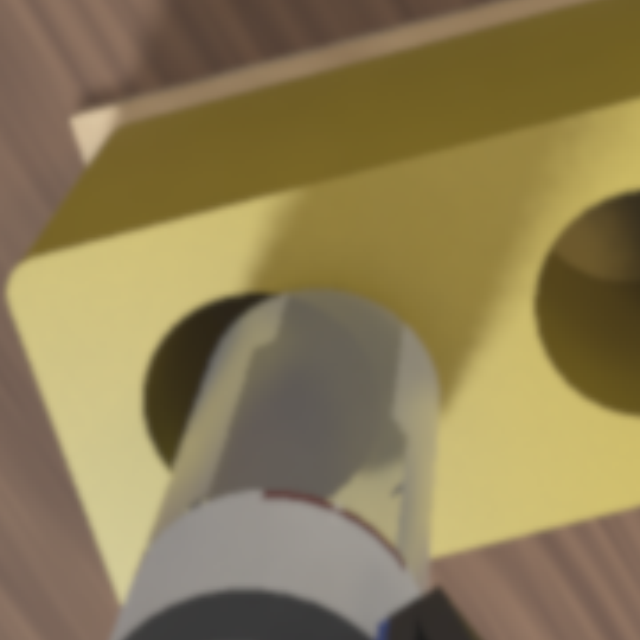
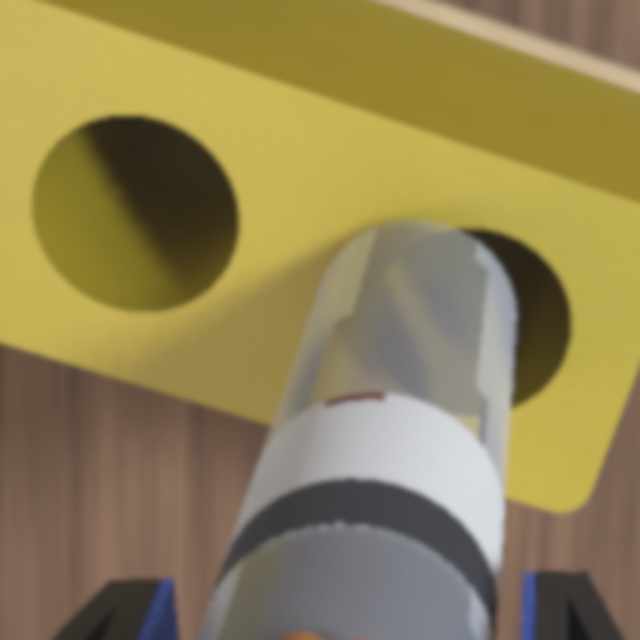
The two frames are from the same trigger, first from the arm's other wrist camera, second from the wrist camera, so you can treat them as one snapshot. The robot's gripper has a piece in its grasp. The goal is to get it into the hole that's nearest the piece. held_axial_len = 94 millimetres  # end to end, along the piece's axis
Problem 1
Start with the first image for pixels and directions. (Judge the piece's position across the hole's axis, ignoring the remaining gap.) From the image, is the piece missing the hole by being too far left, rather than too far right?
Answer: No
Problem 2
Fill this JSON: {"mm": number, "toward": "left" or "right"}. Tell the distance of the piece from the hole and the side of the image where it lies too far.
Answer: {"mm": 5.0, "toward": "right"}
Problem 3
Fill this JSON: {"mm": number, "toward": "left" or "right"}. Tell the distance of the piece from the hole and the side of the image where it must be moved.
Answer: {"mm": 5.0, "toward": "left"}
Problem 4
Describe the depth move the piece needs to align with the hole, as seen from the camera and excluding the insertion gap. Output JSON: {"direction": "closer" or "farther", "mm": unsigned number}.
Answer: {"direction": "farther", "mm": 2.8}
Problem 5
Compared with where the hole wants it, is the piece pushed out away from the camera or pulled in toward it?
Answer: Pulled in
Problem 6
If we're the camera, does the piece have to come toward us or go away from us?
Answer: away from us
